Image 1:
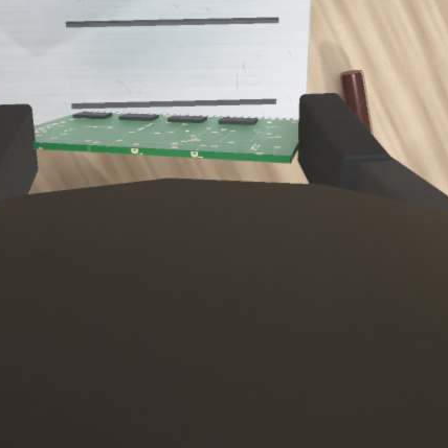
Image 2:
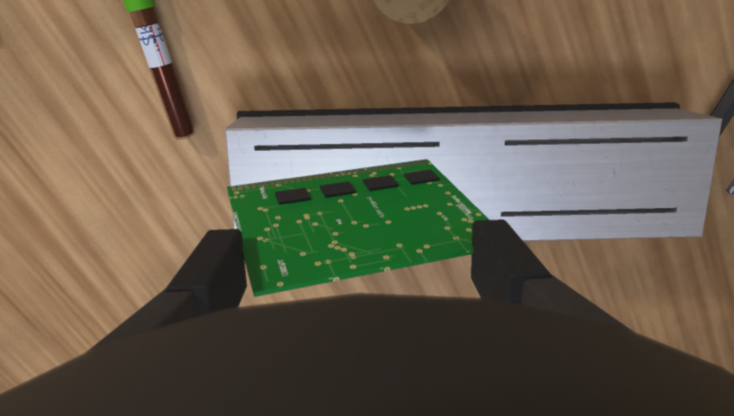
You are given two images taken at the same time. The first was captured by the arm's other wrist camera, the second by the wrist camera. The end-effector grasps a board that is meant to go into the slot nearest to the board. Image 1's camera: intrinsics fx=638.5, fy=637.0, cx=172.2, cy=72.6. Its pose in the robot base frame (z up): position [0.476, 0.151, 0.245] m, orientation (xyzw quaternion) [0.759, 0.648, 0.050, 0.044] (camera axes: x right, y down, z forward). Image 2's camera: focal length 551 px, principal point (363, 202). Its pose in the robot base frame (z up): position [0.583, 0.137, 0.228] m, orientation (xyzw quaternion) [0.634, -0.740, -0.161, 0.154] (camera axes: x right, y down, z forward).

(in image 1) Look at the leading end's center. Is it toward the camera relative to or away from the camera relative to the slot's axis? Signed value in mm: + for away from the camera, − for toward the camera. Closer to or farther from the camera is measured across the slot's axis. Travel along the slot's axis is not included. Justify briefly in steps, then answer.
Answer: Leading end at (192, 117), slot at (174, 103)
Gap along the axis ≈ 24.5 mm
Pushed straight in, it lands at (188, 91)
Its miss has a component of 11.2 px toward the camera
Scale that way ≈ 2.84 px/mm
Offset = 11.2 / 2.84 = 3.9 mm
Final answer: -3.9

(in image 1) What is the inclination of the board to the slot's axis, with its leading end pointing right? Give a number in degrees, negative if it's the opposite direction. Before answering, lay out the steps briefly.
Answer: Leading end at (192, 117)
50 mm back along its center line: (136, 147)
If it were straight, that would be at (204, 197)
The difference has a component of 62.4 px left
At about 4.56 px/mm, that's 62.4 / 4.56 = 13.7 mm
Its back end leans asin(13.7 / 50) = 16° that way, so its leading end points right
Final answer: 16

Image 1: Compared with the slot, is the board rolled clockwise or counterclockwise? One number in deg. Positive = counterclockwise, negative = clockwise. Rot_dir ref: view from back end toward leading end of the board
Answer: 1

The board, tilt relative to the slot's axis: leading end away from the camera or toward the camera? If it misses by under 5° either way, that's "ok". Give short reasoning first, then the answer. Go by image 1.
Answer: Leading end at (192, 117)
50 mm back along its center line: (136, 147)
If it were straight, that would be at (204, 197)
The difference has a component of 50.1 px toward the camera
At about 4.15 px/mm, that's 50.1 / 4.15 = 12.1 mm
Its back end leans asin(12.1 / 50) = 14° that way, so its leading end points away from the camera
Final answer: away
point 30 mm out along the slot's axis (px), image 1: (176, 138)
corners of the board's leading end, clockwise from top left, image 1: (89, 110), (305, 118), (305, 124), (89, 115)
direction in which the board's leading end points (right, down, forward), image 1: [0.28, -0.07, 0.96]
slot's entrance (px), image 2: (347, 146)
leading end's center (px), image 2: (332, 173)
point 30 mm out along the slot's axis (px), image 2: (346, 164)
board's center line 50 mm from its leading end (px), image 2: (385, 257)
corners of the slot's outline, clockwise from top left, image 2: (256, 145), (437, 141), (437, 147), (256, 150)
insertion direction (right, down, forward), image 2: [-0.02, -0.29, 0.96]
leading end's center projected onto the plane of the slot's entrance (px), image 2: (334, 158)
